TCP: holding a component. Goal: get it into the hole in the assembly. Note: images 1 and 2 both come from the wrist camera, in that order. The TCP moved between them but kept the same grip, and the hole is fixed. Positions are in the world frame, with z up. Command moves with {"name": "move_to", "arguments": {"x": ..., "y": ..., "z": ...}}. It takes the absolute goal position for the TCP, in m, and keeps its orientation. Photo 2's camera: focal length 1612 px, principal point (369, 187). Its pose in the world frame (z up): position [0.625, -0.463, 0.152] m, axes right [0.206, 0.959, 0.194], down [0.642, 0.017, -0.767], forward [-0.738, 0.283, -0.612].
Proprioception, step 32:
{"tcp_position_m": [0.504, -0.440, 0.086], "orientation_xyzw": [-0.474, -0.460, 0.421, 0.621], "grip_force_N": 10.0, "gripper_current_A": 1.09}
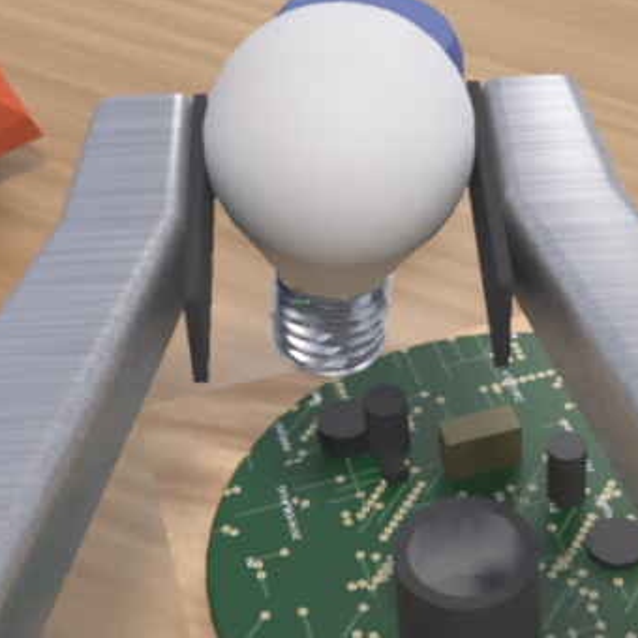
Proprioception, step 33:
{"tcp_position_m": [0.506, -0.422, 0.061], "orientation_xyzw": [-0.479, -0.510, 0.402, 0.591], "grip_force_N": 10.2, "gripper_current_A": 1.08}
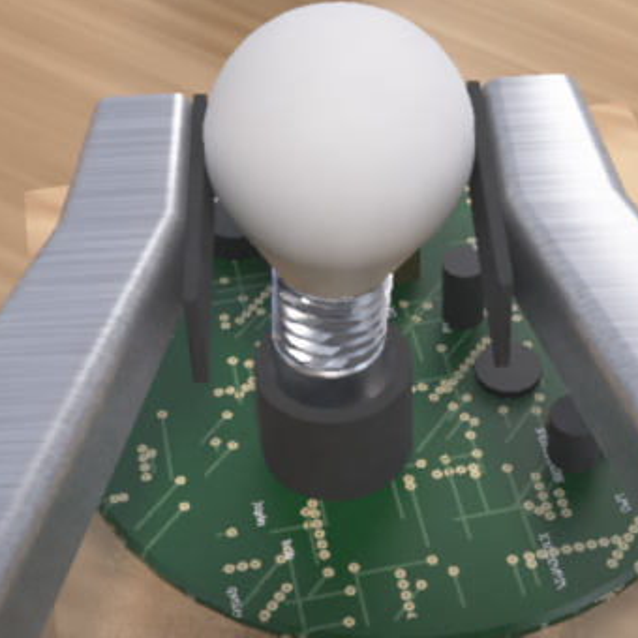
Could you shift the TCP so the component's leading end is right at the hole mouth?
{"name": "move_to", "arguments": {"x": 0.502, "y": -0.420, "z": 0.054}}
